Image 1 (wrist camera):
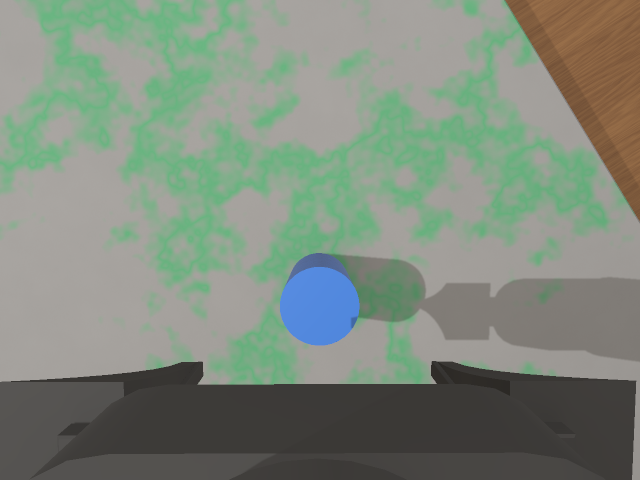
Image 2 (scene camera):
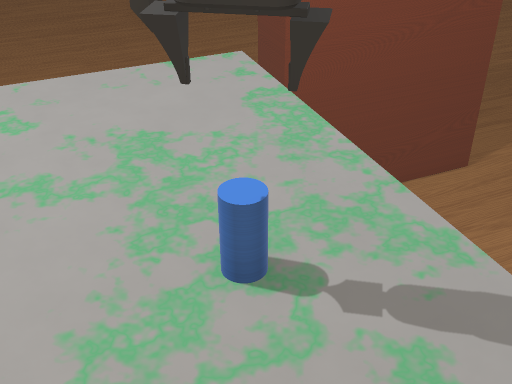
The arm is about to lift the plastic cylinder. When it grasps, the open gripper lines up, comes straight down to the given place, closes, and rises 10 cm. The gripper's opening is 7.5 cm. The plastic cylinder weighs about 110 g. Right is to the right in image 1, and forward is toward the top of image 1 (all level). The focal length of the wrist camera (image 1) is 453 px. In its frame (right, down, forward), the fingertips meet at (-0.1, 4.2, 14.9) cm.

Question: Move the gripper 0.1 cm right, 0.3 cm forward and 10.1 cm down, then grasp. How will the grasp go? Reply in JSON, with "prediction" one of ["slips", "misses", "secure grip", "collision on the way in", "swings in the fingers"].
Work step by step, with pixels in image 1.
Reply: Open fingertips: (251, 299) and (387, 299)
Their height above the table: 7.5 cm
Way in: clear.
The fingers overlap it by 0.8 cm from their tips.
Width at the pads: 4.2 cm
Once gripped, the pads press on it head-on.
Weight: about 110 g
Center of mass: (319, 292), 0.2 cm horizontally from the middle of where it's gripped
The pads can hold that.
Answer: {"prediction": "secure grip"}

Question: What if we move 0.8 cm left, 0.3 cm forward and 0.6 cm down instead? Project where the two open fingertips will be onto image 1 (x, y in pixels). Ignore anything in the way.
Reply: (185, 355) and (404, 354)

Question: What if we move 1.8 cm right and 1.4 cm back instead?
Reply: (258, 411) and (483, 410)

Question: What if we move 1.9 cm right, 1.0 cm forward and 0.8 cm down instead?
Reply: (264, 332) and (480, 331)

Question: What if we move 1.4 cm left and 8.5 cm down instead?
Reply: (218, 312) and (363, 312)
